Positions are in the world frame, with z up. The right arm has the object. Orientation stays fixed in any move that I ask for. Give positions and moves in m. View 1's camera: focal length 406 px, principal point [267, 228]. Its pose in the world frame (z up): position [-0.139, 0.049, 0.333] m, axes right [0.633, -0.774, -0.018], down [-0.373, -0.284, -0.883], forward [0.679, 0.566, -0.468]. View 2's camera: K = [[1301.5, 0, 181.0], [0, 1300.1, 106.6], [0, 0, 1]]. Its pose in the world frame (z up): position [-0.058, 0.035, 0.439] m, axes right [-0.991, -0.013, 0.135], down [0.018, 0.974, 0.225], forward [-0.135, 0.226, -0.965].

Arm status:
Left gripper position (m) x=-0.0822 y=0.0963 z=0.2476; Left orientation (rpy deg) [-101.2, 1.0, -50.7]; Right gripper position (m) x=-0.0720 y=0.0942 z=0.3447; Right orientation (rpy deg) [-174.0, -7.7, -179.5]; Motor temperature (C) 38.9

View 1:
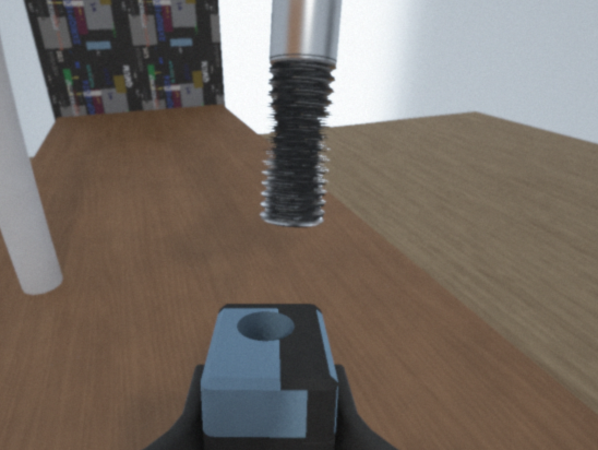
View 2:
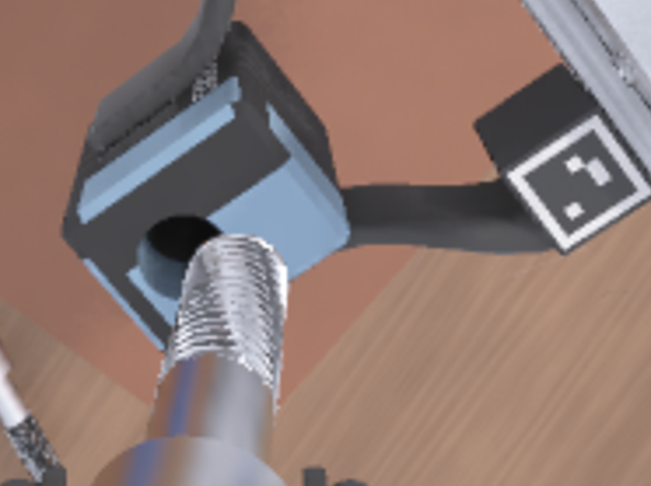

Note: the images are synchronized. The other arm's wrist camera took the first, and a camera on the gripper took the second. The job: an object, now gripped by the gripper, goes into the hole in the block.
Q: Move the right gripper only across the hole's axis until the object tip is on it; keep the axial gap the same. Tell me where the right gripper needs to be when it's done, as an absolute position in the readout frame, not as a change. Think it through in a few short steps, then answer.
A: Now at x=-0.0720 y=0.0942 z=0.3447
Move by x=0.0064 y=0.0117 z=-0.0023
x: -0.0720 + 0.0064 = -0.0656
y: 0.0942 + 0.0117 = 0.1059
z: 0.3447 - 0.0023 = 0.3424
Final answer: x=-0.0656 y=0.1059 z=0.3424
